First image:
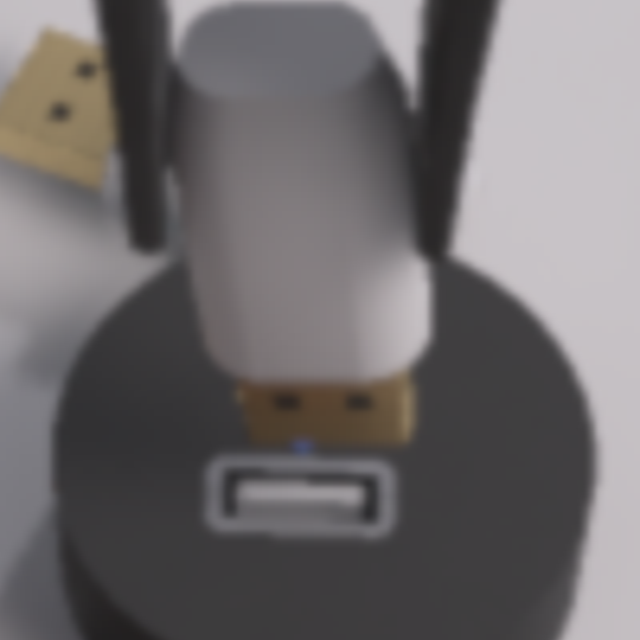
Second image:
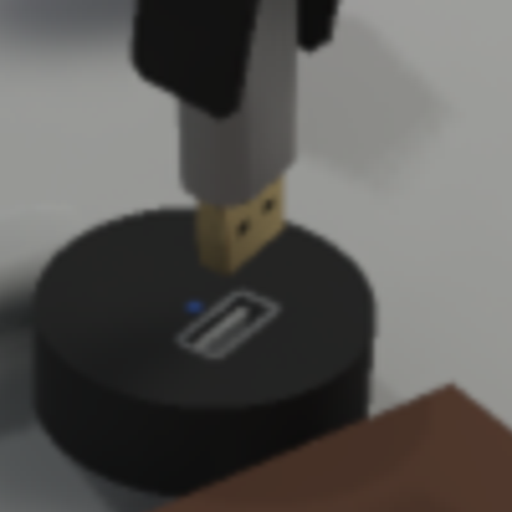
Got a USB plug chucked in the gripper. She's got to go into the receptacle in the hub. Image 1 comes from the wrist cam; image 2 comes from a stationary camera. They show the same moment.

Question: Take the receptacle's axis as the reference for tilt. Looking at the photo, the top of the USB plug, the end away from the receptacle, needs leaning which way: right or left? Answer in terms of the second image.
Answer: right

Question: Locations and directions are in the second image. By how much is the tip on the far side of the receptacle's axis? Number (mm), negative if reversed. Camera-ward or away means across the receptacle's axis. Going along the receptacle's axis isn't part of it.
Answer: +1.7

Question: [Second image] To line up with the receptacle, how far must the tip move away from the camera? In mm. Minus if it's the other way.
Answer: -1.7

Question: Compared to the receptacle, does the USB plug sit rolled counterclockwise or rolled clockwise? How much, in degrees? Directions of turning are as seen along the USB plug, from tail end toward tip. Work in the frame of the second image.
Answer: Clockwise, 1.4°

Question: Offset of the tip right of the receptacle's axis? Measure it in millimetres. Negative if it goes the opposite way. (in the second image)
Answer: +1.3

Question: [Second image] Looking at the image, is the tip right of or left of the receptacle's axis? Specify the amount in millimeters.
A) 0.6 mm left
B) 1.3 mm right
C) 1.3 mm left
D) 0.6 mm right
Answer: B

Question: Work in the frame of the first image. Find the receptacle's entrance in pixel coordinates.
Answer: (300, 496)

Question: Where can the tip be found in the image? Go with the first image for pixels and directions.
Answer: (330, 420)

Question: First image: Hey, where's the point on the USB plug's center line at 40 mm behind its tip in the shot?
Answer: (280, 69)

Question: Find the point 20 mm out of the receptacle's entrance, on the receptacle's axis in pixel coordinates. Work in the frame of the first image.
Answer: (305, 347)

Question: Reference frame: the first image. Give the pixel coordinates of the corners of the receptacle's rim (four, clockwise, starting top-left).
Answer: (222, 467), (380, 473), (379, 525), (219, 519)

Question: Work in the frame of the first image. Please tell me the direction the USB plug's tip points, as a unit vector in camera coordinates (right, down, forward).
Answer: [0.10, 0.59, 0.80]

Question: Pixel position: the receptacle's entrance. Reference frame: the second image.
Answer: (228, 324)

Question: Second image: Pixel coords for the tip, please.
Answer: (242, 245)

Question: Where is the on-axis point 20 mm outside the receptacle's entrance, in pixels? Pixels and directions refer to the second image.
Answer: (234, 191)

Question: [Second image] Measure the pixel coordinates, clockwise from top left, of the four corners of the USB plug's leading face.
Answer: (197, 264), (257, 213), (286, 226), (227, 278)

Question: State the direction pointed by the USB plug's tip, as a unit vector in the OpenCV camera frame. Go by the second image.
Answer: [0.08, 0.74, 0.66]

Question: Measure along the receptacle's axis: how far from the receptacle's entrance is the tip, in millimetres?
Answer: 10.9 mm

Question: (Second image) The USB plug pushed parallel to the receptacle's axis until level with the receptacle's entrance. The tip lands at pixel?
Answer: (238, 317)

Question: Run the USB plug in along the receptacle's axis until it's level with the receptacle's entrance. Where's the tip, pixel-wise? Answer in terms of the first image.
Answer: (327, 498)
